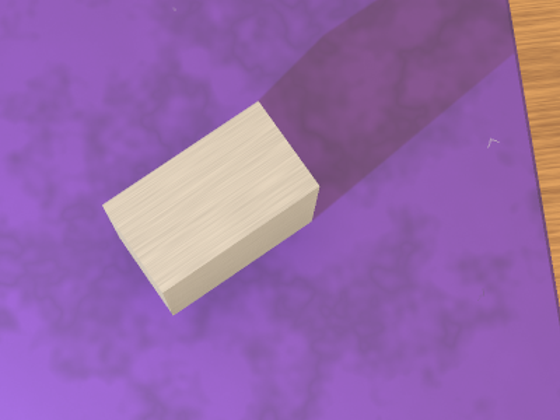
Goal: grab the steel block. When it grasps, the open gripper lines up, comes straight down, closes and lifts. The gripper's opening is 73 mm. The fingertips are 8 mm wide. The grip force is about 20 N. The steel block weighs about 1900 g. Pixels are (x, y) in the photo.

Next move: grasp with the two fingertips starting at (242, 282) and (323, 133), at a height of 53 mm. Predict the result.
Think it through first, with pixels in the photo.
Way in: clear.
The fingers overlap it by 17 mm from their tips.
They meet a corner or a slope.
That's too steep for friction to hold.
Answer: It slips out as the fingers close.
